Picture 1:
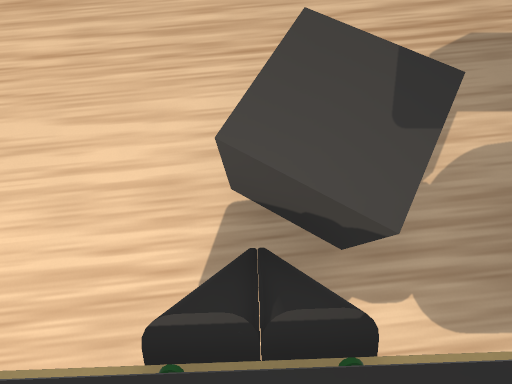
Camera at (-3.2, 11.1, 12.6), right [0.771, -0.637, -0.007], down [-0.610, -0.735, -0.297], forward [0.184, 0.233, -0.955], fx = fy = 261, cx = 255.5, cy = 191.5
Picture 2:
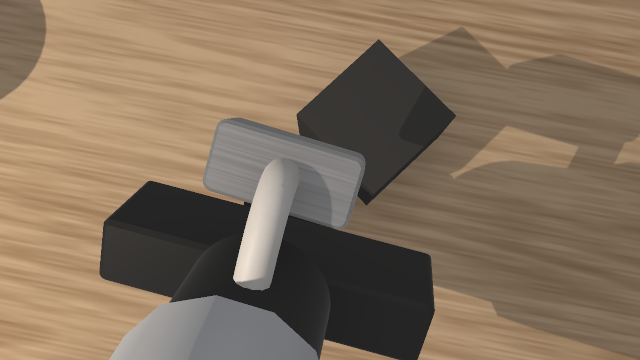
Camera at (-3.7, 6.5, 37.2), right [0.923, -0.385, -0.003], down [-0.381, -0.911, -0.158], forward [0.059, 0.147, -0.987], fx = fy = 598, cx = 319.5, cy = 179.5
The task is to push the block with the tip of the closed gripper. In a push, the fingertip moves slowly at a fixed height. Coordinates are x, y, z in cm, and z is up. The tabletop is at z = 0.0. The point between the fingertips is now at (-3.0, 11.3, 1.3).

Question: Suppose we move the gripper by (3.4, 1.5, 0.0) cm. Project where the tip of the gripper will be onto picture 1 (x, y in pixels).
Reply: (294, 190)

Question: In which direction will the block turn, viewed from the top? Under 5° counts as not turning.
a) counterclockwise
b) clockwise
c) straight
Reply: c

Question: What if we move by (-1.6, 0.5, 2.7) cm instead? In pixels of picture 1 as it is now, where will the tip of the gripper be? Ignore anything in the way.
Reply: (207, 286)

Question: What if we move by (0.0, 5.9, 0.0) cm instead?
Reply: (177, 165)

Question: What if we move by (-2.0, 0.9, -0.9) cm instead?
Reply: (210, 280)
